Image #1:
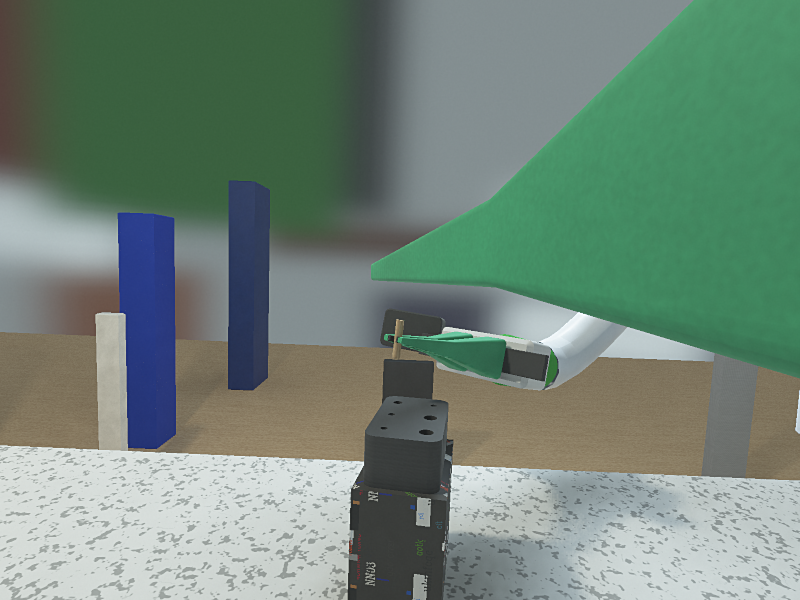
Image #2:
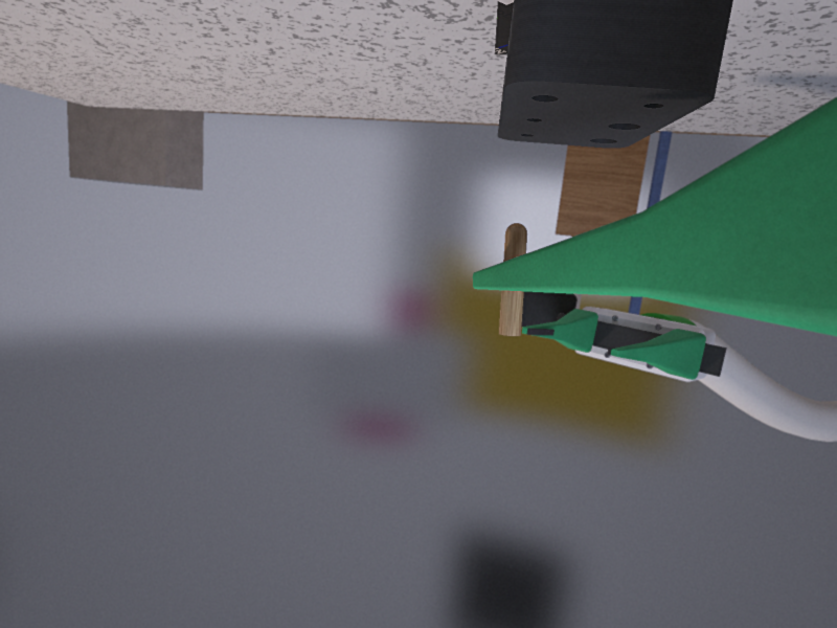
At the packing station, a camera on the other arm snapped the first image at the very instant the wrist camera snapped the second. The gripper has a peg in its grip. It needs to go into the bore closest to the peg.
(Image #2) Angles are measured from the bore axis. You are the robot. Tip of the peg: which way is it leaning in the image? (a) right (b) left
b
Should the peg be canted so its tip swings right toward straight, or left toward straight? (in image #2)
Right
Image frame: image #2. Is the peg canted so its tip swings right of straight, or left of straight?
Left
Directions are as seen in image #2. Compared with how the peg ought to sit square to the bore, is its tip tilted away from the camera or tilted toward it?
Away from the camera
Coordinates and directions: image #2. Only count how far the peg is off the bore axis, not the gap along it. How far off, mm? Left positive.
2.8 mm
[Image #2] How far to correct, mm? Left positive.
-2.8 mm
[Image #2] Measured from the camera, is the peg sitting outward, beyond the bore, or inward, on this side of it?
Inward
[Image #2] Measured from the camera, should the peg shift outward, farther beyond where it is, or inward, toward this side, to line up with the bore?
Outward
